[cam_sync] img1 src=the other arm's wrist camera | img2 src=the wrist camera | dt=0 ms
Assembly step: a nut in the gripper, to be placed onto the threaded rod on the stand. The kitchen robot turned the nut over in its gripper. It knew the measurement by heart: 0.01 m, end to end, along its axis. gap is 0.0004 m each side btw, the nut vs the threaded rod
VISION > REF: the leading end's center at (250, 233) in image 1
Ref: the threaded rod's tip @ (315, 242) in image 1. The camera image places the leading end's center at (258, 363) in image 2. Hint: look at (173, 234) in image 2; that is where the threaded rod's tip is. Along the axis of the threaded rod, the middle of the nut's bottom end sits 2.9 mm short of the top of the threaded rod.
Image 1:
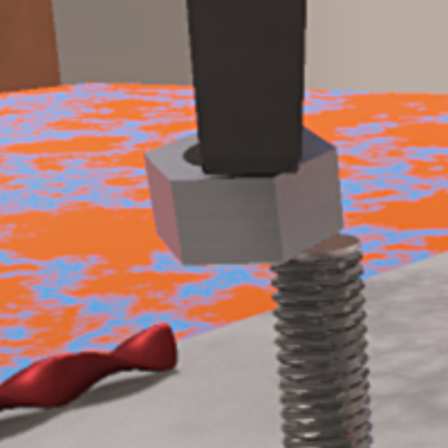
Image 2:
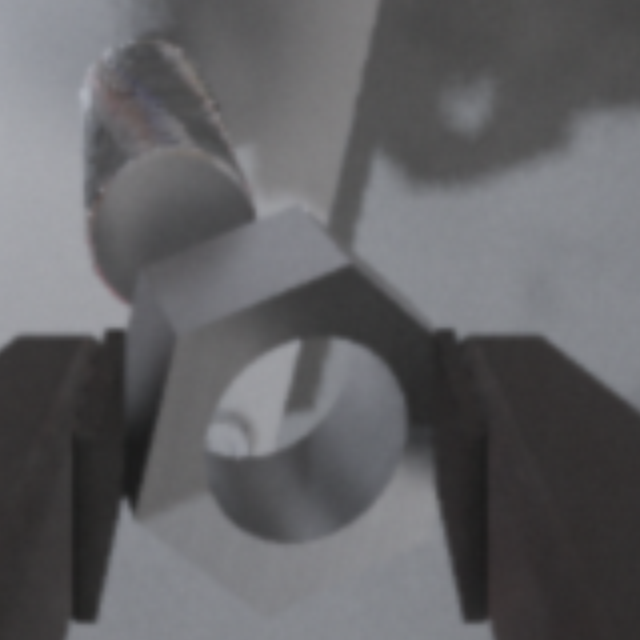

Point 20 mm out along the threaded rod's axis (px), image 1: (306, 79)
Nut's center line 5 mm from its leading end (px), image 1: (245, 193)
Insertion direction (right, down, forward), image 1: [0.02, 0.97, 0.25]
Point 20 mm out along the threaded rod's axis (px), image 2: (201, 360)
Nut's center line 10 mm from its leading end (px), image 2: (306, 439)
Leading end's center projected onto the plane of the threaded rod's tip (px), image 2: (253, 345)
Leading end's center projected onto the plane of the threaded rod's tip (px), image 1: (252, 257)
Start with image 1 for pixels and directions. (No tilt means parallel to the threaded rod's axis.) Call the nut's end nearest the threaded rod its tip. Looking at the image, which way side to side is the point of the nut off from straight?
Right
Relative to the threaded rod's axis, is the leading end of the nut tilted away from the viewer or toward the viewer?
Away
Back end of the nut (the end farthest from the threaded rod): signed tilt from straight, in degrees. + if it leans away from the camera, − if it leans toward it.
-9.6°
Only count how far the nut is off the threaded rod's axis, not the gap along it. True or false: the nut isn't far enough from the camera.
True
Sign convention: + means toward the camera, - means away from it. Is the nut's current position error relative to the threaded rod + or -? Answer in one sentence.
The error is +.
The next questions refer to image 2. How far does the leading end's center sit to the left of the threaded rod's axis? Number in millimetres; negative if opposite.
-3.3
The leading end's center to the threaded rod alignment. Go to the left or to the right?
Left
